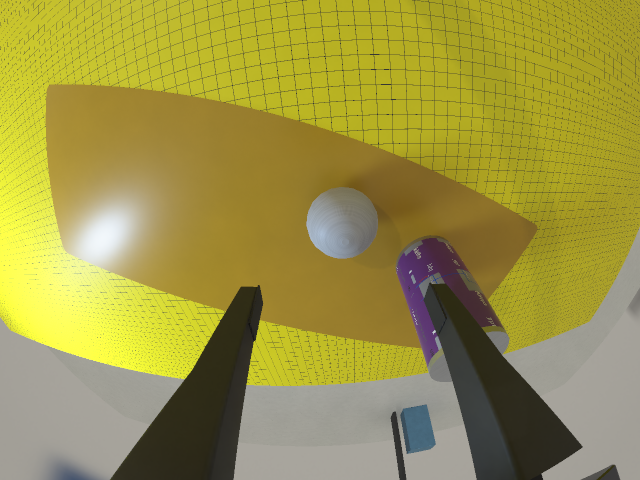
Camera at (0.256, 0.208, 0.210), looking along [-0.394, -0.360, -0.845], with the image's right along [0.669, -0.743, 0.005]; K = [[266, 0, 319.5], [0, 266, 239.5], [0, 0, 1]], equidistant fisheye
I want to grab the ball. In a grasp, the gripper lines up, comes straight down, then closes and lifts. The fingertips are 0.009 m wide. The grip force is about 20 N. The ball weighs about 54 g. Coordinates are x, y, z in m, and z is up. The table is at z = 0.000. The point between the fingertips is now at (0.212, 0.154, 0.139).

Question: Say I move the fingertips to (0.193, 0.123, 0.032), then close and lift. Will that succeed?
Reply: Yes.

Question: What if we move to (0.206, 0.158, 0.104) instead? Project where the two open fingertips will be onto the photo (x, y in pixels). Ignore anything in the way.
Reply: (260, 245) and (390, 244)

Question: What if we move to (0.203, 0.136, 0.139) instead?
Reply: (287, 326) and (431, 321)

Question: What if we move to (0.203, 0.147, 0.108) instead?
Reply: (275, 267) and (402, 266)

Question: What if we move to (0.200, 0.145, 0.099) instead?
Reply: (275, 261) and (394, 260)

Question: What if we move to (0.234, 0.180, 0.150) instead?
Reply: (225, 228) and (450, 228)

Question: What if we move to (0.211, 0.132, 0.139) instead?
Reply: (305, 321) and (449, 314)

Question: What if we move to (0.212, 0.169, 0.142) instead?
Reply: (225, 278) and (406, 277)

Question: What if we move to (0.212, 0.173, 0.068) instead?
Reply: (257, 190) and (366, 190)
